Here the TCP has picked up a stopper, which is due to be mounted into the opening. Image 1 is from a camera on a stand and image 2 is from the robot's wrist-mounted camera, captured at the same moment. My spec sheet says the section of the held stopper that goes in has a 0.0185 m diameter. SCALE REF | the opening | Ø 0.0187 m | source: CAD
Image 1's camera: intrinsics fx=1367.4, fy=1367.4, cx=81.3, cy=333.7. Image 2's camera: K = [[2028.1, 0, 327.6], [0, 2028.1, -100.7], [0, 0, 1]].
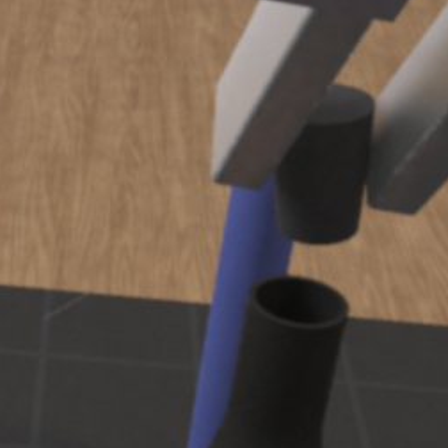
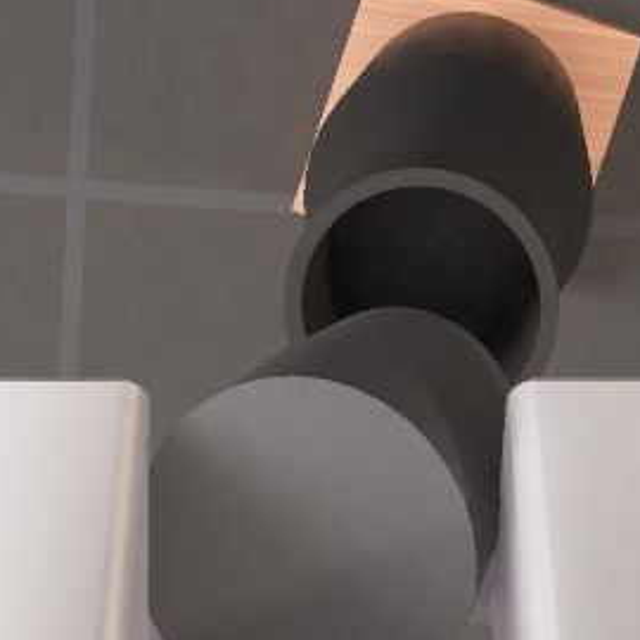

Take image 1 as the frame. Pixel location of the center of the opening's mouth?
[298, 300]

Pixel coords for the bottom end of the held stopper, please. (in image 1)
[317, 225]

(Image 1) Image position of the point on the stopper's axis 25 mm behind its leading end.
[322, 111]

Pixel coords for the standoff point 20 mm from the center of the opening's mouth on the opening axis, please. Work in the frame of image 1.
[315, 217]

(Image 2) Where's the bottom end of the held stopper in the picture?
[400, 426]

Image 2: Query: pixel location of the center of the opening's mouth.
[420, 305]

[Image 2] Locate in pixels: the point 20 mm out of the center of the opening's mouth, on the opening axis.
[404, 368]

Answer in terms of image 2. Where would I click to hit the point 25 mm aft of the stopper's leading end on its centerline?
[308, 543]

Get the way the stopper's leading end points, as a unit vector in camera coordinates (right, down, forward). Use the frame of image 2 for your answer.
[0.24, -0.01, 0.97]

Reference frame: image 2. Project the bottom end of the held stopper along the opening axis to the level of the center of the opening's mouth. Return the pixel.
[417, 355]

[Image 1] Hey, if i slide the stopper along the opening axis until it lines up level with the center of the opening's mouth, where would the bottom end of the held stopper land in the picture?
[300, 310]

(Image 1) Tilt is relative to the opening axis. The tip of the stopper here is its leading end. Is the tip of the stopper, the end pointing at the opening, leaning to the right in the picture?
Yes

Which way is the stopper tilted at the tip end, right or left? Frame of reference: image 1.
Right

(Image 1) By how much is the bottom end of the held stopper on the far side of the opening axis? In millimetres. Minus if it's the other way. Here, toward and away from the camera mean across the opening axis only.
-3.8
